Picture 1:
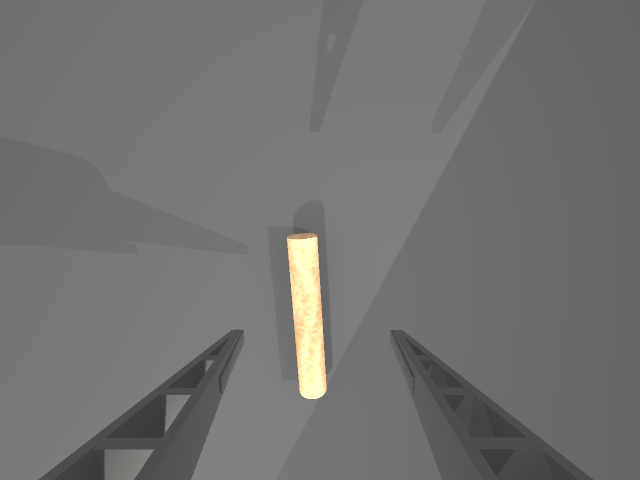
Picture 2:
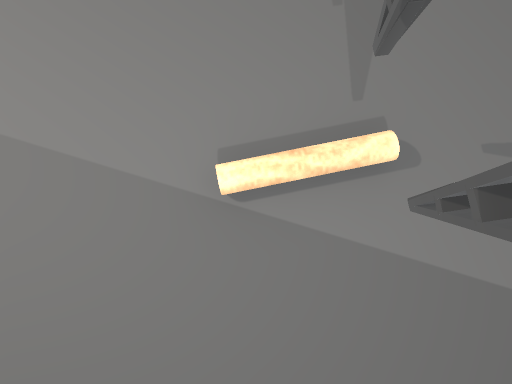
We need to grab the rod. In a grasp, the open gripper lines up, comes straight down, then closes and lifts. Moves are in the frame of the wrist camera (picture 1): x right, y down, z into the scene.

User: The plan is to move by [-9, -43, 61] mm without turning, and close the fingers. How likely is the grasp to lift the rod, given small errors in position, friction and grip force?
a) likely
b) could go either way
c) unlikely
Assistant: b

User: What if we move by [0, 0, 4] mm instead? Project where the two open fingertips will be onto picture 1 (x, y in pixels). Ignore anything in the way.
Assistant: [246, 332] and [387, 333]

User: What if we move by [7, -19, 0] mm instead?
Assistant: [261, 290] and [407, 290]

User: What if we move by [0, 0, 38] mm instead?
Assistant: [261, 313] and [373, 314]

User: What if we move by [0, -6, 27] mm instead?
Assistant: [257, 307] and [377, 307]
